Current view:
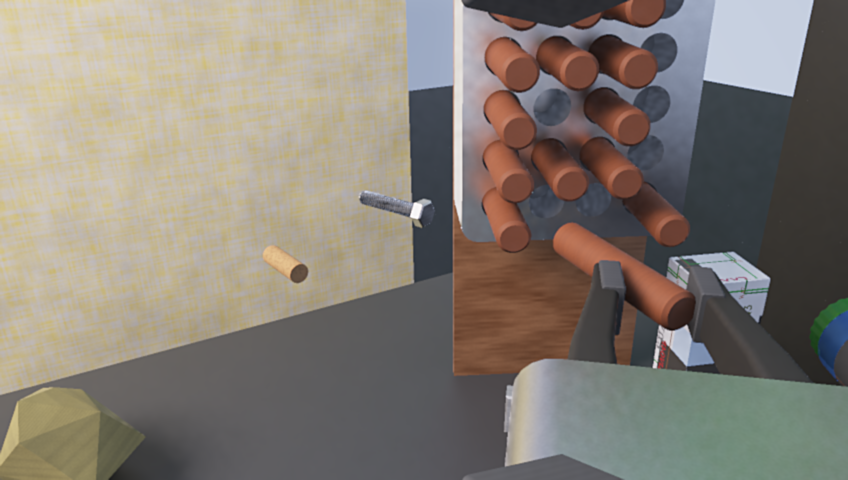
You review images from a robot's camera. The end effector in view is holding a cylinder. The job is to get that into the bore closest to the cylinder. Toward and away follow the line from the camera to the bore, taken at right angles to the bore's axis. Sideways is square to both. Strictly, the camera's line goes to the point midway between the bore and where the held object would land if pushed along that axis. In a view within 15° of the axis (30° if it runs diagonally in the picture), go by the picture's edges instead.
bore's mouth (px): (546, 201)
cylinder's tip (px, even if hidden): (566, 238)
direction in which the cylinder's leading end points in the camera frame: [-0.38, -0.37, 0.85]
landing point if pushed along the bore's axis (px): (546, 204)
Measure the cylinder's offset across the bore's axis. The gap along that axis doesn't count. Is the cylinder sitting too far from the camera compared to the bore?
Yes
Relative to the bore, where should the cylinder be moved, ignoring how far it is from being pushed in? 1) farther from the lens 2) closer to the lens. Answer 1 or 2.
2
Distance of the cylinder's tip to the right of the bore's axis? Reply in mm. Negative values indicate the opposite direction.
-1
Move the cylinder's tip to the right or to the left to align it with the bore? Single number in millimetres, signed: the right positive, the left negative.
1
